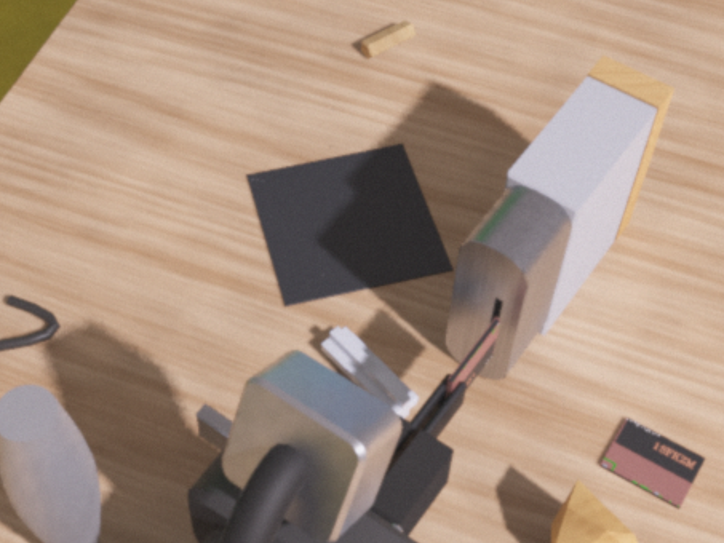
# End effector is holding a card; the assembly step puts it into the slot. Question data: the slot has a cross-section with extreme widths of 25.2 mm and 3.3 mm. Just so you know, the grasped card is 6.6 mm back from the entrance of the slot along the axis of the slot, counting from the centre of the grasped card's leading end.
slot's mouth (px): (495, 318)
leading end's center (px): (494, 336)
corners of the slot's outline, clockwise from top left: (495, 297), (503, 301), (495, 338), (487, 334)
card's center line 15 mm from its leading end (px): (472, 364)
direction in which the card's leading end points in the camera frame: [0.61, -0.65, 0.46]
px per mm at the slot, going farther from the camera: 1.4
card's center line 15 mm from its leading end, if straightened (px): (472, 364)
